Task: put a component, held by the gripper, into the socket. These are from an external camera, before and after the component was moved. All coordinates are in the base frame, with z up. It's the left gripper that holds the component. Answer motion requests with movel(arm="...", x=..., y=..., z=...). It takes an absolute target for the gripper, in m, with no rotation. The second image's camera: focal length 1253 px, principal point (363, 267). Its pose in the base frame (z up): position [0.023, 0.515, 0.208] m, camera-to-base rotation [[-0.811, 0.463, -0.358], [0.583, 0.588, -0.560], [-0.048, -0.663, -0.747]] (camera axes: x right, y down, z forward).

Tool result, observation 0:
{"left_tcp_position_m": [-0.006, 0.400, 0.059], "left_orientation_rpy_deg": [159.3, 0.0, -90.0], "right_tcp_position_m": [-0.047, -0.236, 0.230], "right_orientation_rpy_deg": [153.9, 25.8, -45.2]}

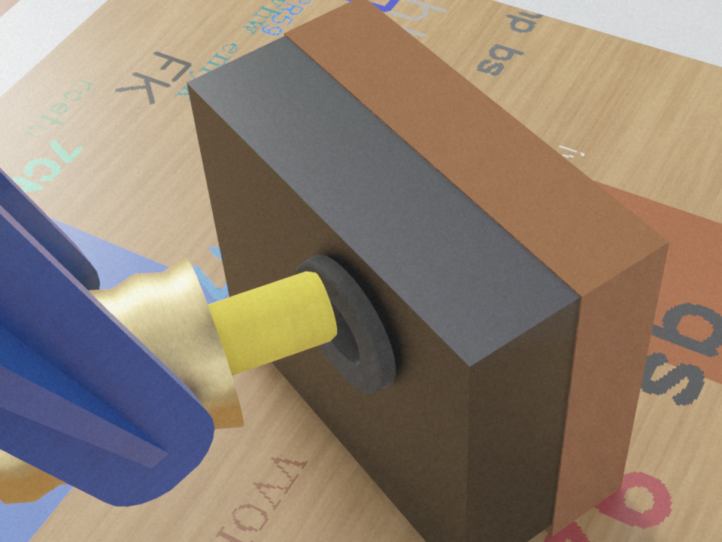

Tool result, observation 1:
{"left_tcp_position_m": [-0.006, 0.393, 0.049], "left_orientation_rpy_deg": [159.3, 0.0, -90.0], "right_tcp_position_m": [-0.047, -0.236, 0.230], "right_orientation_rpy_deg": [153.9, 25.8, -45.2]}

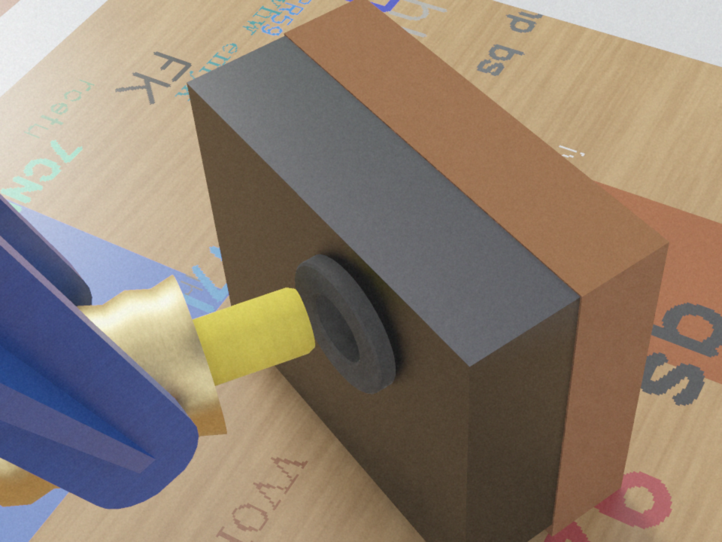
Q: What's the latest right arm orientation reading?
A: [153.9, 25.8, -45.2]
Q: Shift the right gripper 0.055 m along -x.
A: movel(arm="right", x=-0.102, y=-0.236, z=0.230)
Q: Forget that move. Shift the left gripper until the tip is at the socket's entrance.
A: movel(arm="left", x=-0.010, y=0.396, z=0.045)
